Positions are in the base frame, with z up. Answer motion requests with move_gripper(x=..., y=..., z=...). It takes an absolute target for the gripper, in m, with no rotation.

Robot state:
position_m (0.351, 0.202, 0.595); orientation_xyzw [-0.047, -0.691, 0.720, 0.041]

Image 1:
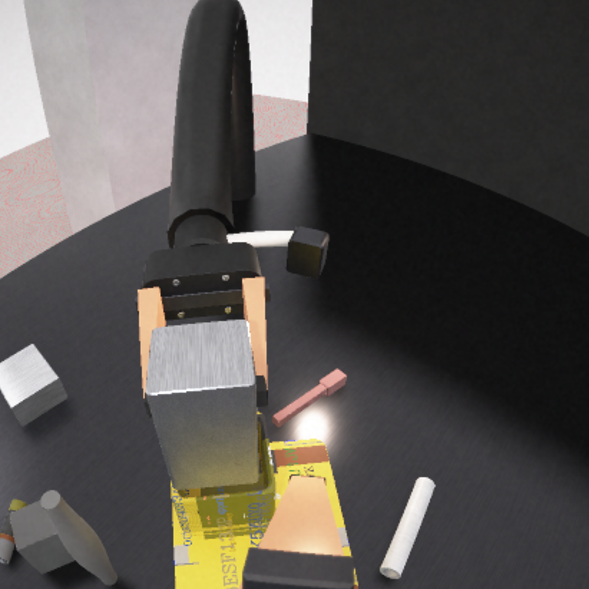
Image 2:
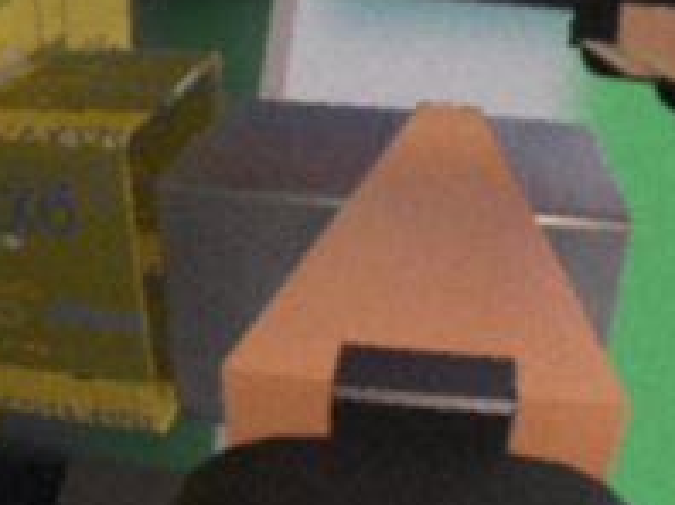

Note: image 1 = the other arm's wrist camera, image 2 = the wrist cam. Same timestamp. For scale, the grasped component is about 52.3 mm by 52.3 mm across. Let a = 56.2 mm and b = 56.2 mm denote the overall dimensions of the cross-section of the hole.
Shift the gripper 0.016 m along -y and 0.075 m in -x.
move_gripper(x=0.276, y=0.186, z=0.595)
